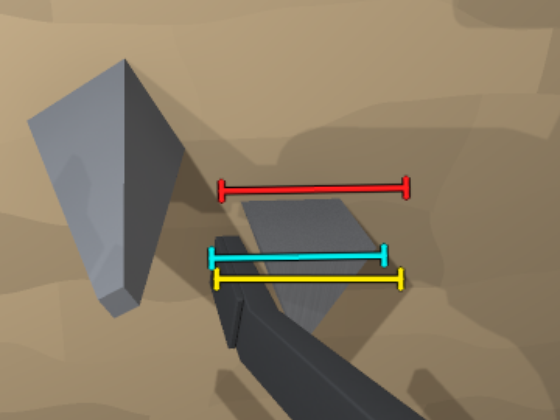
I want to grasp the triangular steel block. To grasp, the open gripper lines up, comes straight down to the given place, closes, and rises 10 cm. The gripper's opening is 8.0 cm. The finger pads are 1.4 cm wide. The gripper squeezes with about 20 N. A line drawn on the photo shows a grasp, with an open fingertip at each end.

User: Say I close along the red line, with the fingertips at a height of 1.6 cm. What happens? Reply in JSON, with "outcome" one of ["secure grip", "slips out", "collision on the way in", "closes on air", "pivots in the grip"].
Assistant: {"outcome": "closes on air"}
